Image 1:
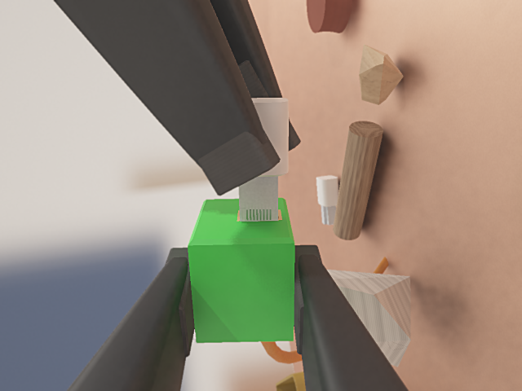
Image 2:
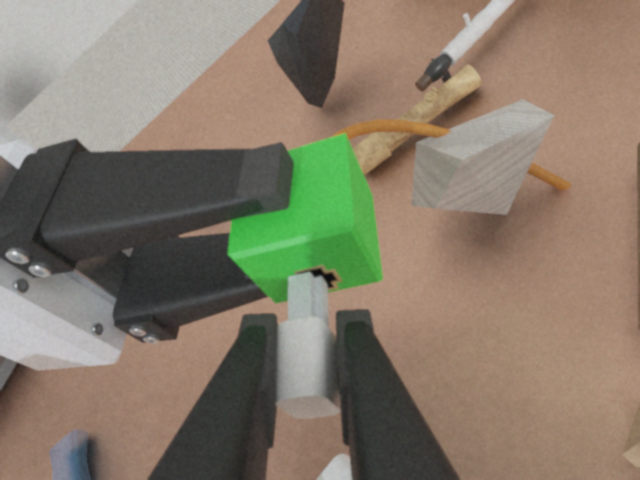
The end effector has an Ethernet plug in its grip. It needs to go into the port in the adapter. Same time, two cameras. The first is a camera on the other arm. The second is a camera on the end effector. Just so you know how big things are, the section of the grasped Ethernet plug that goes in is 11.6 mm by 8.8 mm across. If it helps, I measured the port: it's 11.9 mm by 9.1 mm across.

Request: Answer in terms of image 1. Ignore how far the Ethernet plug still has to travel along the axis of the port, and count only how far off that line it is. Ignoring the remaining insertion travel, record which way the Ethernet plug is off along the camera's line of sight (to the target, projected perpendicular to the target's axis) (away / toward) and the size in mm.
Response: Toward, 3 mm
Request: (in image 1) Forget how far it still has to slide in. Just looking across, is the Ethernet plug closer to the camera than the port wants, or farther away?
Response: closer
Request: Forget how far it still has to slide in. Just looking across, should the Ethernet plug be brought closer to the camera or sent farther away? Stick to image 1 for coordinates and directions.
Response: farther away
